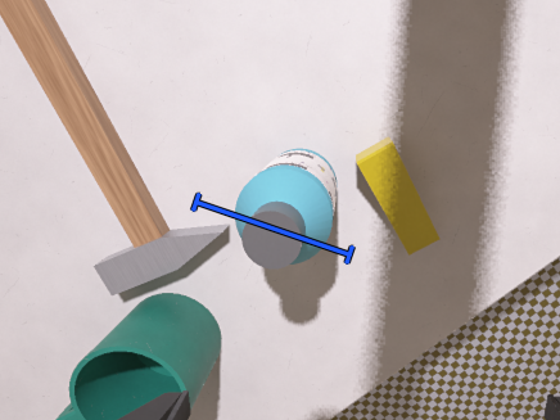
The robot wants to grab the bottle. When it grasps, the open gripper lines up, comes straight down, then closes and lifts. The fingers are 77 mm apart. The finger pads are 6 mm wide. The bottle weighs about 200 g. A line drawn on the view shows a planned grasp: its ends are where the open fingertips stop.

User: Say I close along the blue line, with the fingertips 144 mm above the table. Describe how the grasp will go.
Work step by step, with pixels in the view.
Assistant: Open fingertips: (196, 202) and (349, 254)
Way in: clear.
The fingers overlap it by 10 mm from their tips.
Width at the pads: 27 mm
Once gripped, the pads press on it about 5° from head-on.
Weight: about 200 g
Center of mass: (291, 203), 3 mm horizontally from the middle of where it's gripped
The pads can hold that.
Answer: It's held firmly, and lifts cleanly.
